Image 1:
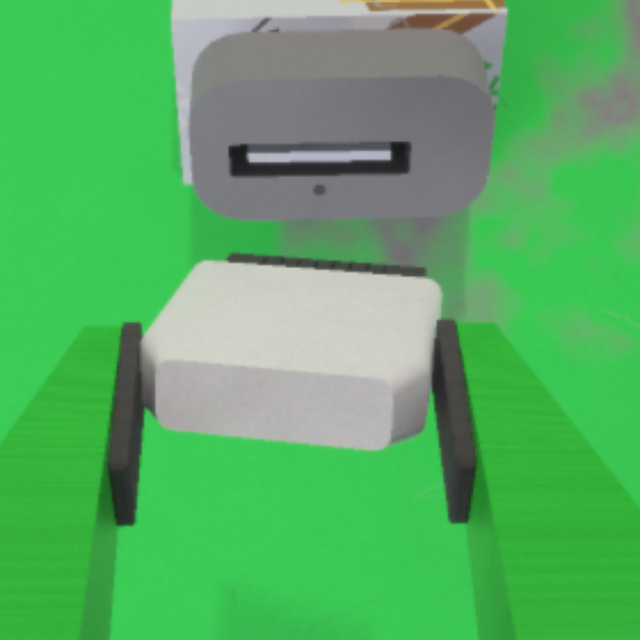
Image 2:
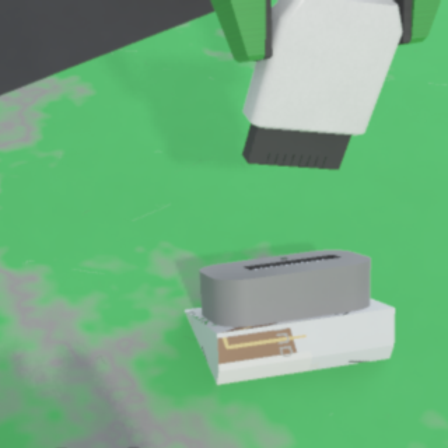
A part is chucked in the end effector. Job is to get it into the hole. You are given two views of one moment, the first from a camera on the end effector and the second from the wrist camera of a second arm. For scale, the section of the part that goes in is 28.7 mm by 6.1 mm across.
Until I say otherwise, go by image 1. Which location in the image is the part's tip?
(326, 279)
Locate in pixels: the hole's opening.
(319, 159)
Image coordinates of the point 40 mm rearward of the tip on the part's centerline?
(280, 385)
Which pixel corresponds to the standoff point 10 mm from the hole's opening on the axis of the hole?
(321, 198)
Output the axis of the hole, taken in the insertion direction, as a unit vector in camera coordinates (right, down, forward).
[0.00, -0.67, 0.75]
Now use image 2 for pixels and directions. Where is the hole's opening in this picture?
(292, 262)
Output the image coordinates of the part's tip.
(290, 162)
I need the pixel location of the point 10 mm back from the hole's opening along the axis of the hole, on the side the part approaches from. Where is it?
(291, 228)
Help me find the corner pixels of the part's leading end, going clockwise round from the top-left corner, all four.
(240, 154), (332, 161), (339, 170), (247, 164)
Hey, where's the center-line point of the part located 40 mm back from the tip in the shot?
(337, 18)
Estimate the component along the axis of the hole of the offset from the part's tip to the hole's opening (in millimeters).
28.9 mm
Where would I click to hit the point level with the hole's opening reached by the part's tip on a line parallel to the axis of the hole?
(292, 262)
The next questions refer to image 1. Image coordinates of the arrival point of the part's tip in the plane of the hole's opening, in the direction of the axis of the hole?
(319, 159)
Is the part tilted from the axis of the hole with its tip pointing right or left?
right
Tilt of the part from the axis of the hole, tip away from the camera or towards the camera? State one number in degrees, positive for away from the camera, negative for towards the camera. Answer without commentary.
24
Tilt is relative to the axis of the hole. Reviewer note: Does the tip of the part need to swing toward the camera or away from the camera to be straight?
The tip needs to swing 24° toward the camera.
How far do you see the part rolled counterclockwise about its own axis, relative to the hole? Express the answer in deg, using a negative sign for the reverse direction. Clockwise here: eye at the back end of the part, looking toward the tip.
-1
